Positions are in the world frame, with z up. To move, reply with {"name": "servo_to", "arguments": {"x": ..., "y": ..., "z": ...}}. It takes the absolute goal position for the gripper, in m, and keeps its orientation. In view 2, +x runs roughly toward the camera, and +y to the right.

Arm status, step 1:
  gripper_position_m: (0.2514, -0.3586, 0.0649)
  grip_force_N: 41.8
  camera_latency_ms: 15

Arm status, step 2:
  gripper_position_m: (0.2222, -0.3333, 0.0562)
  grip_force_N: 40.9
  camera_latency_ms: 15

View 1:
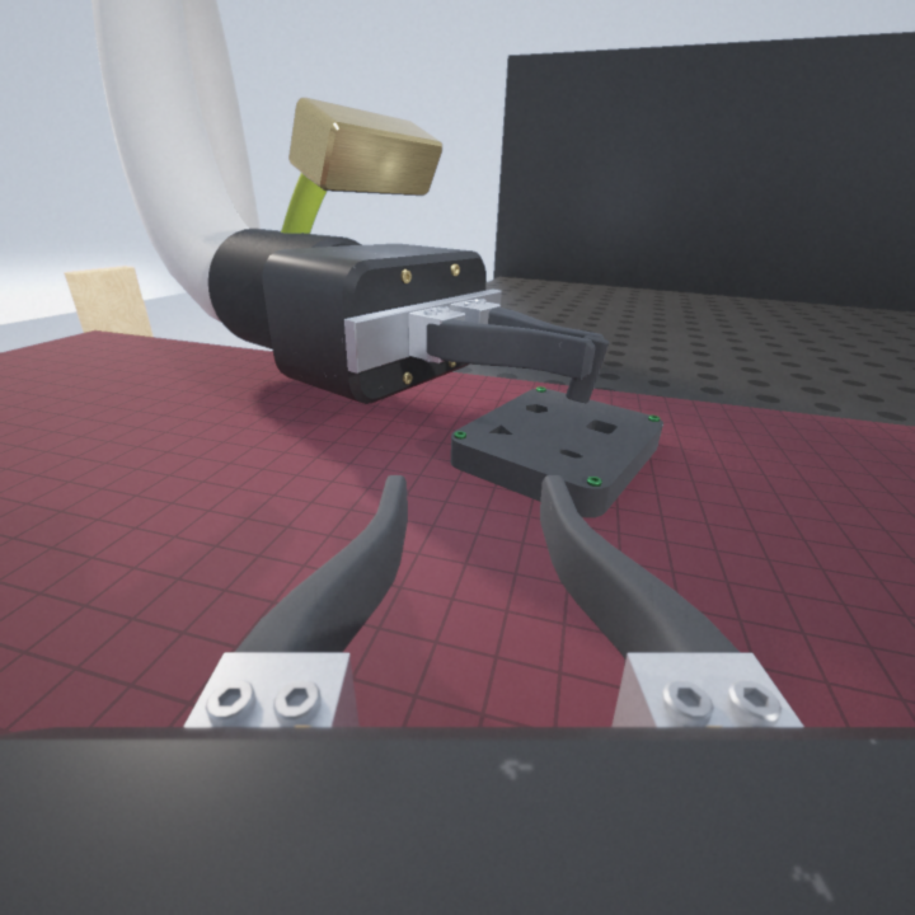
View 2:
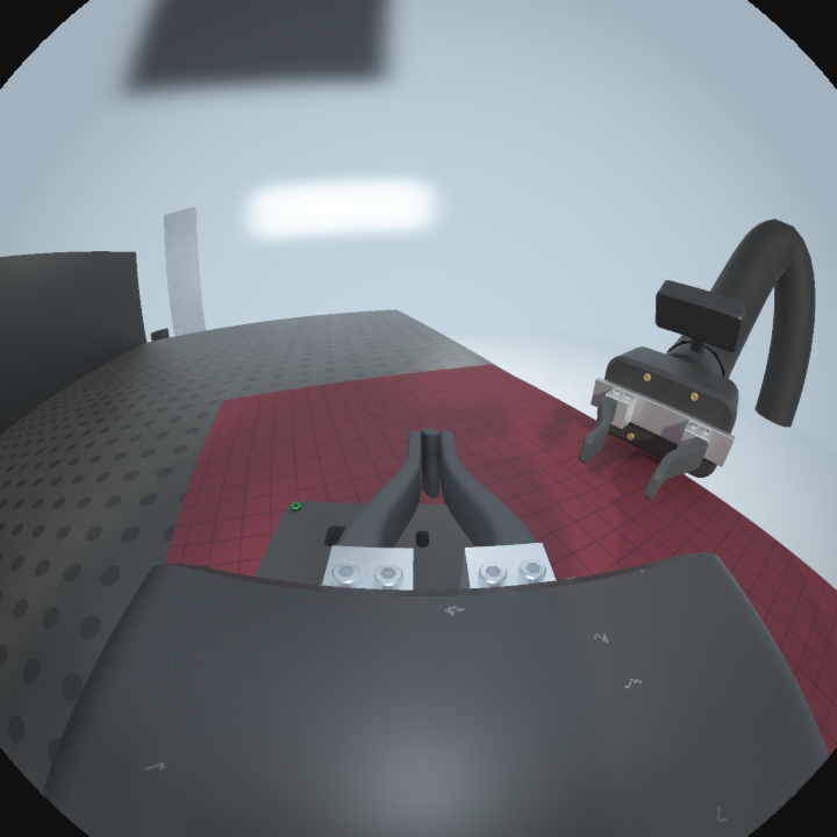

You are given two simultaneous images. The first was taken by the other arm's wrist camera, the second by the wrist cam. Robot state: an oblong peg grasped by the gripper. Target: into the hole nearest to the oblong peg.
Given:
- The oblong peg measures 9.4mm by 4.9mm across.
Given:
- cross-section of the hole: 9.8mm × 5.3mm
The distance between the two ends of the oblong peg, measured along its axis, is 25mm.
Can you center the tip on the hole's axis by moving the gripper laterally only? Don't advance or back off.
{"name": "servo_to", "arguments": {"x": 0.2222, "y": -0.3363, "z": 0.0562}}
